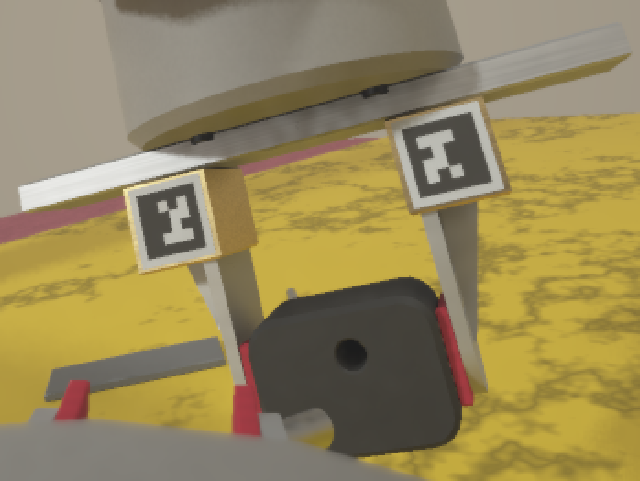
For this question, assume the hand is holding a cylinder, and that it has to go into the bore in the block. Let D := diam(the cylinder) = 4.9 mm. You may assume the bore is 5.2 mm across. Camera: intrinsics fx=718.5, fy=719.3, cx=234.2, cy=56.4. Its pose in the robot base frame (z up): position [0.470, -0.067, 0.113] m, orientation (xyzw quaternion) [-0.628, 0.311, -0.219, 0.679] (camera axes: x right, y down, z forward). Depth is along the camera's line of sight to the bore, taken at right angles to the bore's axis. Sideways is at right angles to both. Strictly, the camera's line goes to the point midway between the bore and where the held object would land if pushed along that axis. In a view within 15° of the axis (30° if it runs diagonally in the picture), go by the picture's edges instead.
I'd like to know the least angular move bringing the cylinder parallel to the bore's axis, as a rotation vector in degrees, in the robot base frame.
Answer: [7, -7, 23]
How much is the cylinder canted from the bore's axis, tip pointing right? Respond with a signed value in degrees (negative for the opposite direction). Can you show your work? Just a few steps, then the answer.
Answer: Tip at [317, 428]
10 mm back along its center line: [270, 446]
If it were straight, that would be at [301, 463]
The difference has a component of 36.3 px left
At about 8.91 px/mm, that's 36.3 / 8.91 = 4.1 mm
Its tail end leans asin(4.1 / 10) = 24° that way, so its tip points right
=> 24
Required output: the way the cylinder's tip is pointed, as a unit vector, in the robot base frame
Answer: [0.96, 0.10, -0.25]
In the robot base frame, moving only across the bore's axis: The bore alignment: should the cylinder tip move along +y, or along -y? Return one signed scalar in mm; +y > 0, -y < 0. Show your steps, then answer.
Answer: Move right ≈ 0.0 mm, along [0.37, -0.77, -0.52]
Move to the far side ≈ 0.0 mm, along [-0.34, 0.41, -0.85]
y: 0.0 × -0.77 + 0.0 × 0.41 = 0.0 mm
=> 0.0
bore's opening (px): [351, 356]
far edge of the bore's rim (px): [344, 369]
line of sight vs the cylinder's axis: 37°
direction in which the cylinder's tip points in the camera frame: [0.65, 0.17, 0.74]
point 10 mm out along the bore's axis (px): [342, 376]
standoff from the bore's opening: 30.1 mm
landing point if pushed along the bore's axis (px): [350, 356]
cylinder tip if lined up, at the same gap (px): [318, 428]
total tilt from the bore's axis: 24°
